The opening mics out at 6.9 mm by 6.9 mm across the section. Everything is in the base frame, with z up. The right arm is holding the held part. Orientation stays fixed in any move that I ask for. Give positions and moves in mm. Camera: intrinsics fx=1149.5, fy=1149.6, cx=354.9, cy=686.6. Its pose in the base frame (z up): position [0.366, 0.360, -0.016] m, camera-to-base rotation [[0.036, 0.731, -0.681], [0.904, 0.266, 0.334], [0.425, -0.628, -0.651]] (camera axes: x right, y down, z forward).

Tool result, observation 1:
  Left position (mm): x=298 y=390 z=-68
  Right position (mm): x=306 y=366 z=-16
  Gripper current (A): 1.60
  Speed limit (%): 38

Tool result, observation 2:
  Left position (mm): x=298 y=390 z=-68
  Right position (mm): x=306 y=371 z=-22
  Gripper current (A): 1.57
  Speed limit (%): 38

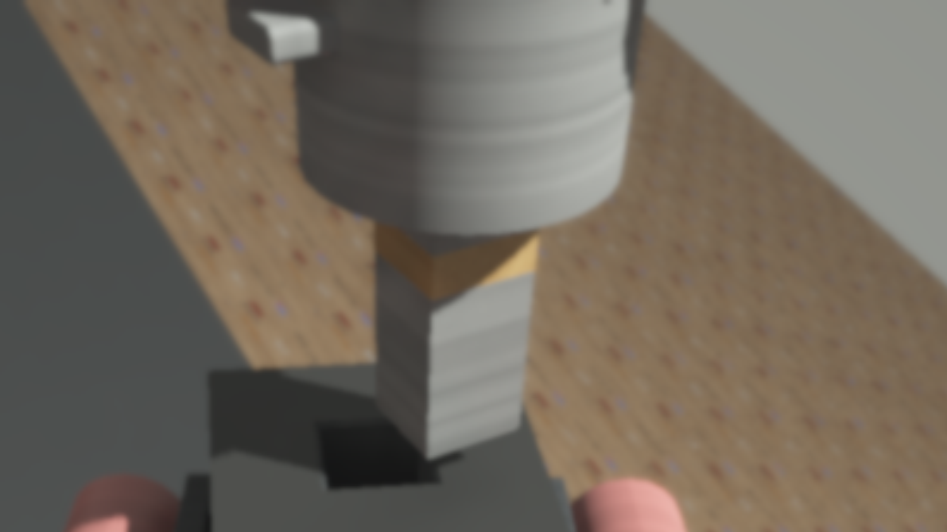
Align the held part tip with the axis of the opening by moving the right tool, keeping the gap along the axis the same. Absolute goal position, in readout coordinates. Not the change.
x=305 y=367 z=-24
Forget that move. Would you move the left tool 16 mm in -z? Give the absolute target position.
x=298 y=390 z=-84
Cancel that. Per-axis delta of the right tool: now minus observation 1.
x=0 y=5 z=-6
